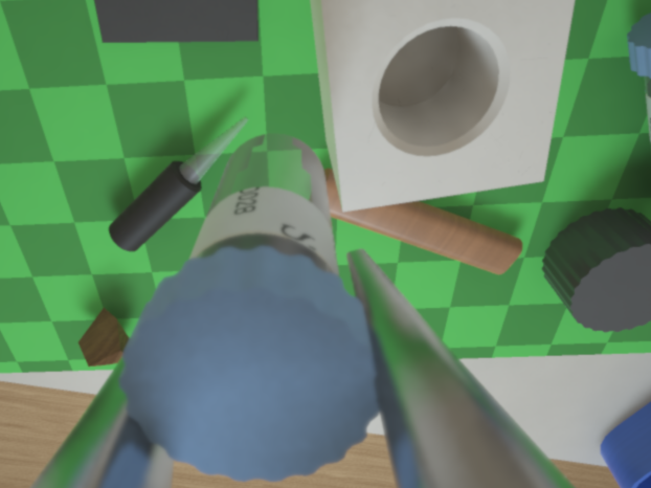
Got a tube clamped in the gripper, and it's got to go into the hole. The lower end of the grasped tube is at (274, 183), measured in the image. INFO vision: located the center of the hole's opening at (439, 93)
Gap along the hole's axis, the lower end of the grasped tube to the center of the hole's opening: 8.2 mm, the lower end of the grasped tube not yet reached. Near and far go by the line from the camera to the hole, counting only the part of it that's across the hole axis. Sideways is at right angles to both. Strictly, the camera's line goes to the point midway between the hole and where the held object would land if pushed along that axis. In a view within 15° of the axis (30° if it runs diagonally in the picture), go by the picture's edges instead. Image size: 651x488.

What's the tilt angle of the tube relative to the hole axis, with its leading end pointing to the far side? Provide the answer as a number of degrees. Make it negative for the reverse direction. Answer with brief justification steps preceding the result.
If it were straight, the tube would be seen about 27° from end-on
It's seen about 20° from end-on
Its back end leans 27 - 20 = 7° to the near side, so its leading end points to the far side
Answer: 7
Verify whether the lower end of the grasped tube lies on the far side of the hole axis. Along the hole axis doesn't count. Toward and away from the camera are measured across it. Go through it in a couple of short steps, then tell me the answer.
Leading end at (274, 183), hole at (439, 93)
Gap along the axis ≈ 8.2 mm
Pushed straight in, it lands at (274, 168)
Its miss has a component of 6.2 px to the far side
Scale that way ≈ 3.83 px/mm
Offset = 6.2 / 3.83 = 1.6 mm
Answer: yes
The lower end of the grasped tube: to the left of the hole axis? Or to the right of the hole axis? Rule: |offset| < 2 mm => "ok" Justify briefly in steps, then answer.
Leading end at (274, 183), hole at (439, 93)
Gap along the axis ≈ 8.2 mm
Pushed straight in, it lands at (274, 168)
Its miss has a component of 181.2 px left
Scale that way ≈ 4.23 px/mm
Offset = 181.2 / 4.23 = 42.8 mm
Answer: left
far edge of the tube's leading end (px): (291, 221)
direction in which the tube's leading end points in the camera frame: [0.06, -0.51, 0.86]
